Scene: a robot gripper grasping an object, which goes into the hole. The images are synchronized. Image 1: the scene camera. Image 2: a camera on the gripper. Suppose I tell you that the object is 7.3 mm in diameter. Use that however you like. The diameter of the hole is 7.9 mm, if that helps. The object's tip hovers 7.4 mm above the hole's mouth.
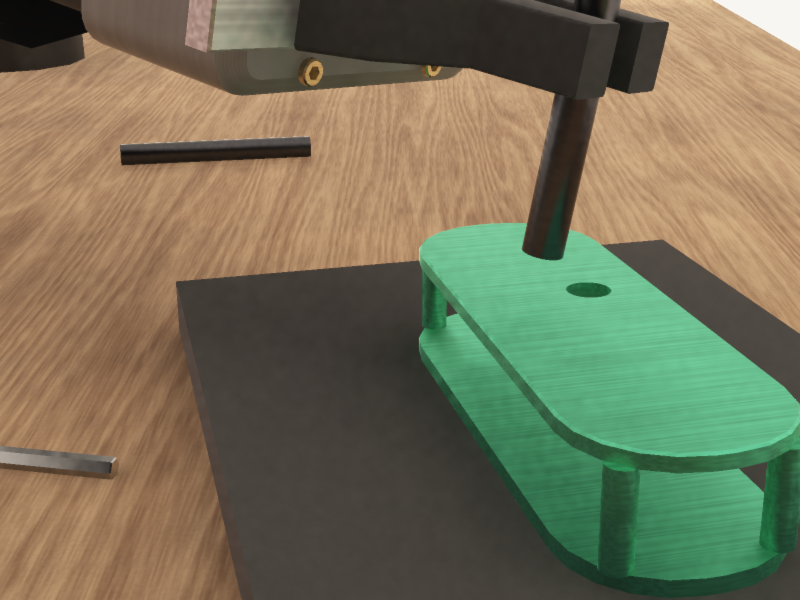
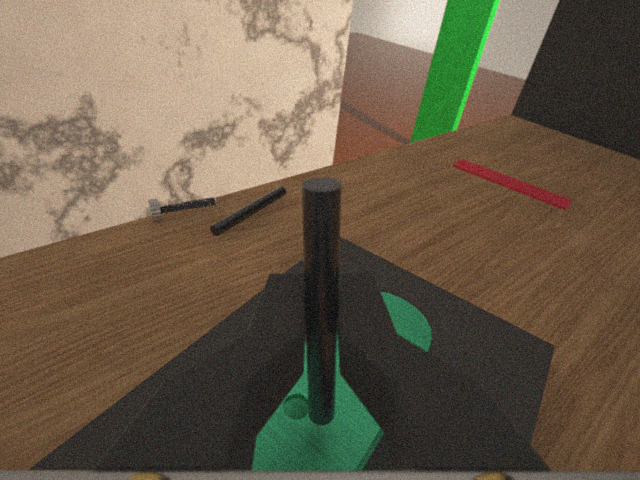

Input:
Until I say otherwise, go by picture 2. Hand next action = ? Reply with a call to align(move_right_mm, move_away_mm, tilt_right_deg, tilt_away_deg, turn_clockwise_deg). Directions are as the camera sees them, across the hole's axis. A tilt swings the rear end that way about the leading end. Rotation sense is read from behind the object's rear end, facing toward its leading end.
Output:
align(-7.3, 4.6, 6, -8, 0)
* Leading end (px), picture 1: (542, 252)
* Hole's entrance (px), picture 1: (588, 289)
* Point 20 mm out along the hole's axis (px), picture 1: (593, 178)
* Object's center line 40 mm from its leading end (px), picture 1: (593, 19)
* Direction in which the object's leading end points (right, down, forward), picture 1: [-0.17, 0.92, 0.36]
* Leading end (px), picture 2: (321, 412)
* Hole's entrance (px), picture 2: (296, 406)
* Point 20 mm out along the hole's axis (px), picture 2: (300, 367)
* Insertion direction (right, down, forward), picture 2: [-0.10, 0.78, 0.62]
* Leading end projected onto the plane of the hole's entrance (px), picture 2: (319, 425)
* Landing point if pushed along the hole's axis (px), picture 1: (541, 293)
